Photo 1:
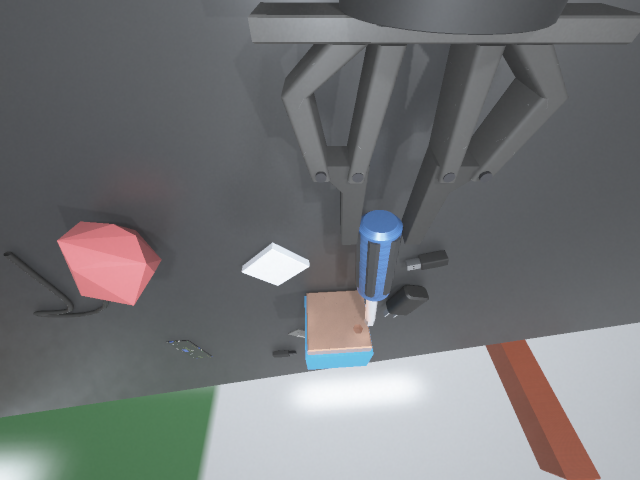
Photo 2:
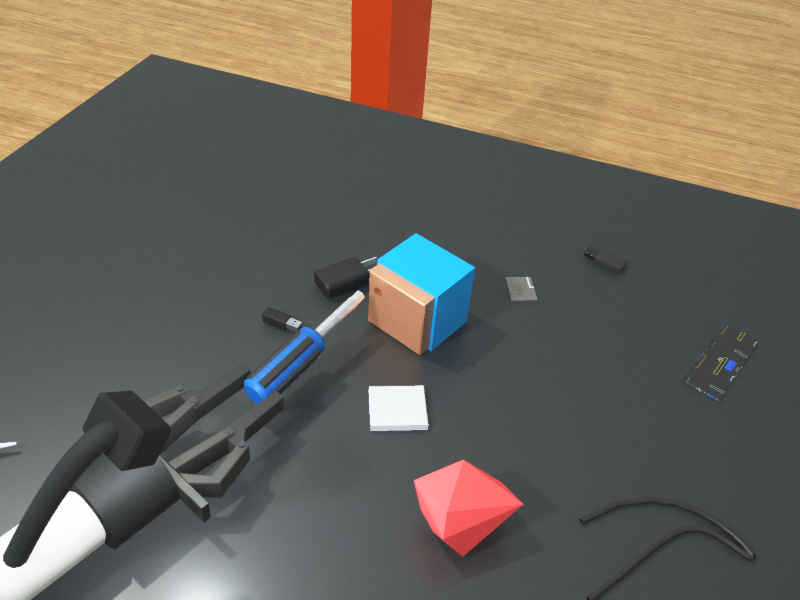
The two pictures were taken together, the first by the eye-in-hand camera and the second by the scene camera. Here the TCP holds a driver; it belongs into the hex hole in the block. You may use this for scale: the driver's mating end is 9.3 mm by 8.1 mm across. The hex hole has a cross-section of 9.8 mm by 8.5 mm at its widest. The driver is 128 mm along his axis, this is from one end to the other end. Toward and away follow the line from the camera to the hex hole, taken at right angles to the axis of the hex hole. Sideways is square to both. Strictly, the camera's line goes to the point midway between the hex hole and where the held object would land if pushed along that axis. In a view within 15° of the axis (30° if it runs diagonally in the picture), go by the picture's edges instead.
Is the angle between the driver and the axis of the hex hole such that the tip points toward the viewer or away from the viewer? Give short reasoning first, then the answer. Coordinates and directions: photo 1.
Tip at [369, 322]
50 mm back along its center line: [372, 293]
If it were straight, that would be at [378, 298]
The difference has a component of 2.0 px away from the viewer
At about 1.14 px/mm, that's 2.0 / 1.14 = 1.8 mm
Its rear end leans asin(1.8 / 50) = 2° that way, so its tip points toward the viewer
So: Toward

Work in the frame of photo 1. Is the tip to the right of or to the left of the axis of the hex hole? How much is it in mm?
7.9 mm right

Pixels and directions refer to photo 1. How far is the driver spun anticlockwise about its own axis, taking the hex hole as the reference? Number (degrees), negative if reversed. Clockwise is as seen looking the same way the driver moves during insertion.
-3

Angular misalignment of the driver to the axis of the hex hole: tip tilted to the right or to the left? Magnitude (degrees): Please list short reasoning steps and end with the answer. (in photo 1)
Tip at [369, 322]
50 mm back along its center line: [372, 293]
If it were straight, that would be at [378, 298]
The difference has a component of 7.4 px to the left
At about 1.33 px/mm, that's 7.4 / 1.33 = 5.6 mm
Its rear end leans asin(5.6 / 50) = 6° that way, so its tip points to the right
So: 6° right

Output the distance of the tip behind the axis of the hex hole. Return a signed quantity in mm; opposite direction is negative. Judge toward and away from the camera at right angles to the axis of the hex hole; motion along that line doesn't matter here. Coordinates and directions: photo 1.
6.5

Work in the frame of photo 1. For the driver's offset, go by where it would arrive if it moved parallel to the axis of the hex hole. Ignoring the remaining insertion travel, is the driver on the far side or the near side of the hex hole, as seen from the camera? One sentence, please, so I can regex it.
It is on the far side.
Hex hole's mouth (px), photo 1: [357, 328]
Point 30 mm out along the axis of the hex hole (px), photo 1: [361, 316]
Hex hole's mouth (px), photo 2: [378, 292]
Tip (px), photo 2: [360, 294]
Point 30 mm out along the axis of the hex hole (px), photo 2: [353, 310]
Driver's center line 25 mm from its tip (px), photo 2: [341, 312]
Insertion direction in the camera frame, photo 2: [0.66, -0.49, 0.57]
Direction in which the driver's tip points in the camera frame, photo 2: [0.59, -0.59, 0.55]
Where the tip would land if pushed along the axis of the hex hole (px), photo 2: [369, 288]
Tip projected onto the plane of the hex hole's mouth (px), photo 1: [368, 326]
